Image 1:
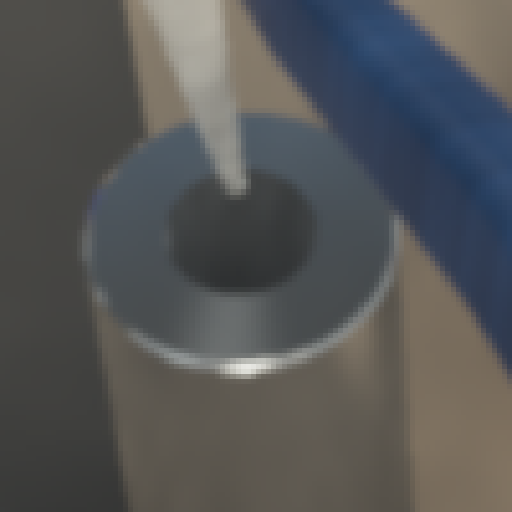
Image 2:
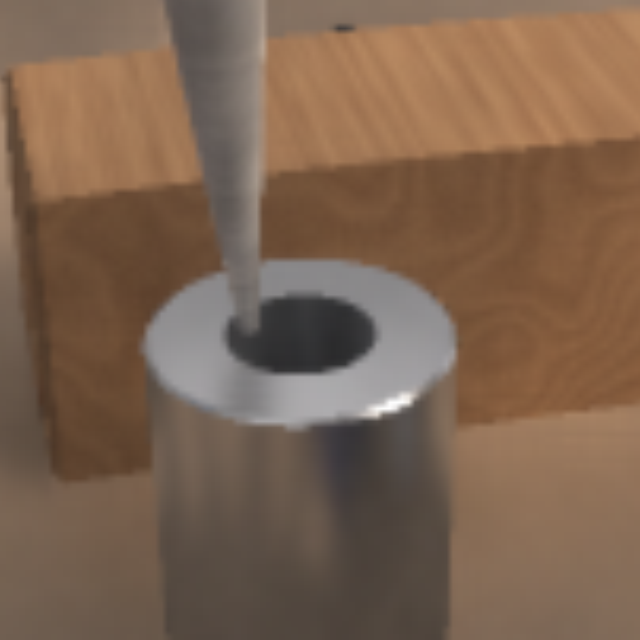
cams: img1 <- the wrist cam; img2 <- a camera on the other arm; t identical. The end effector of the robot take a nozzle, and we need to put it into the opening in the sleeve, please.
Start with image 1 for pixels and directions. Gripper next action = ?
Swing the nozzle's rear end 6 degrees to the right and 2 degrees toward the viewer, pivoting on its leading end. Move the nozzle 4.5 mm toward the viewer. Then push it straight in.
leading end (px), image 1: (235, 186)
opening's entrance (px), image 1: (240, 230)
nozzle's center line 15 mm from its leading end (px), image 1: (201, 63)
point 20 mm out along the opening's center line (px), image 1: (222, 66)
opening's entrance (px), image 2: (300, 333)
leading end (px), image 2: (248, 326)
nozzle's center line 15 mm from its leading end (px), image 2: (232, 180)
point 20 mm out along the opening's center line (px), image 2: (297, 122)
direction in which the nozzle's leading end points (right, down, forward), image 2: [0.00, 0.71, 0.70]
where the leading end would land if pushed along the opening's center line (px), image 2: (248, 329)
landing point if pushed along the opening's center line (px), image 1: (235, 188)
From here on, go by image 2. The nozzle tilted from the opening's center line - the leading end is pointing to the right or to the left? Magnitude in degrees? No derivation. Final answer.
3 degrees right
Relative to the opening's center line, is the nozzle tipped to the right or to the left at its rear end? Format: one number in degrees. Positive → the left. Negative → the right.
3
